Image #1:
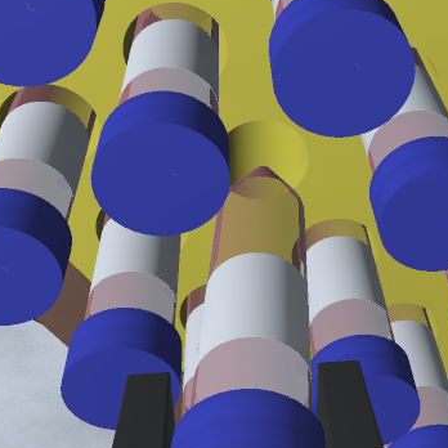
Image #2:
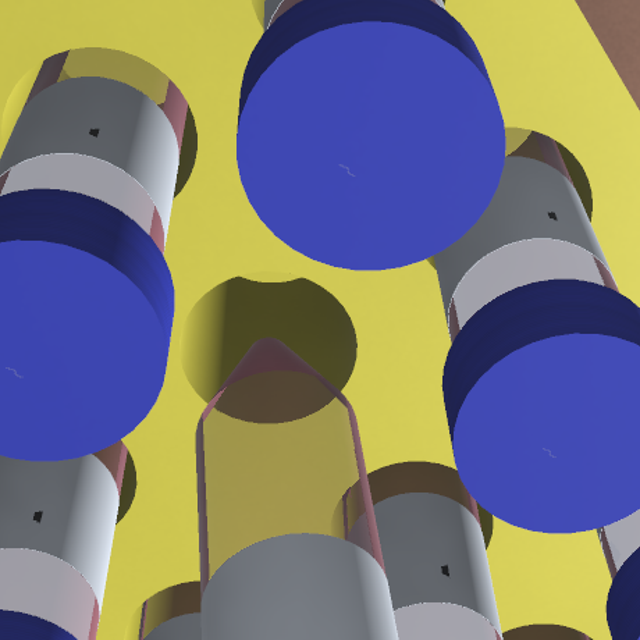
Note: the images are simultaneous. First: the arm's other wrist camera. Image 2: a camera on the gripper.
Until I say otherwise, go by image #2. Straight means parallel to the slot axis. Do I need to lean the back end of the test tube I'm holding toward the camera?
Yes.
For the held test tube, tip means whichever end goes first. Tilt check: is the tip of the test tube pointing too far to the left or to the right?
left
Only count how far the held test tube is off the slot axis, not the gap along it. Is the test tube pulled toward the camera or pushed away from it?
pulled
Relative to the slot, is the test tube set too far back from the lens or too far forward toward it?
Too far forward toward the lens, 1.5 mm.
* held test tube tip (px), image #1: (262, 174)
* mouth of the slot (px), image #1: (262, 160)
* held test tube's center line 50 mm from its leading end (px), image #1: (255, 333)
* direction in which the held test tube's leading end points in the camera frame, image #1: [-0.02, -0.41, 0.91]
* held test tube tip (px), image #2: (268, 352)
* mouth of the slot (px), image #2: (268, 349)
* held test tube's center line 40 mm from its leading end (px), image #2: (295, 600)
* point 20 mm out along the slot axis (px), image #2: (267, 446)
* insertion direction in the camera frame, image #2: [-0.09, -0.46, 0.89]
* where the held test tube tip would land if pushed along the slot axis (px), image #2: (268, 339)
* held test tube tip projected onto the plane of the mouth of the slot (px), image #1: (262, 166)
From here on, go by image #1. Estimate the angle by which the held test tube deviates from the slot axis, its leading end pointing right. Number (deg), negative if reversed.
4
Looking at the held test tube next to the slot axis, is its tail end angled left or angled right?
left
